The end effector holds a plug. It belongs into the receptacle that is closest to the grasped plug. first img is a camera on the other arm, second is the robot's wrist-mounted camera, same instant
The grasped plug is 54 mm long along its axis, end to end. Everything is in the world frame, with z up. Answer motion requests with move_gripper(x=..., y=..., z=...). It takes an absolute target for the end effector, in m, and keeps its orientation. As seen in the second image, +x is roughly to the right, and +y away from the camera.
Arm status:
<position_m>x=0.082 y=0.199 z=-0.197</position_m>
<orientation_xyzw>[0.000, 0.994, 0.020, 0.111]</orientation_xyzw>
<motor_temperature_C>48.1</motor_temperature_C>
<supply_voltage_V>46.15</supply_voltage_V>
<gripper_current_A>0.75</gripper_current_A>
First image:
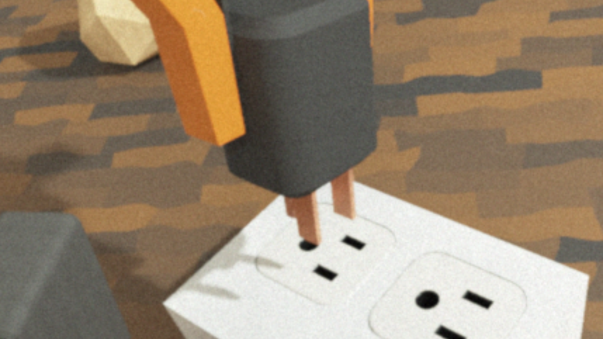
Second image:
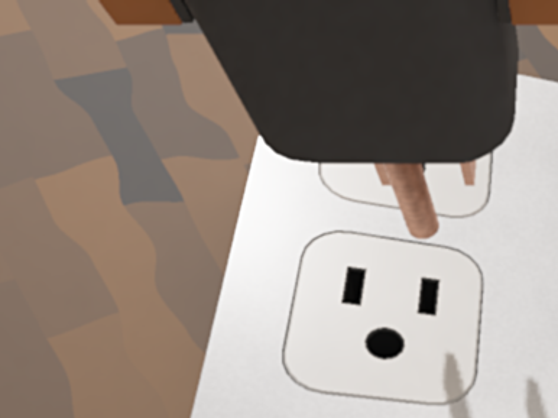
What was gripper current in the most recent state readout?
0.75 A

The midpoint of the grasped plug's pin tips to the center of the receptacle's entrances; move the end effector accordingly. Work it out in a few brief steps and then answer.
Now at x=0.082 y=0.199 z=-0.197
Move by x=-0.006 y=-0.007 z=-0.021
x: 0.082 - 0.006 = 0.076
y: 0.199 - 0.007 = 0.192
z: -0.197 - 0.021 = -0.218
Answer: move_gripper(x=0.076, y=0.192, z=-0.218)
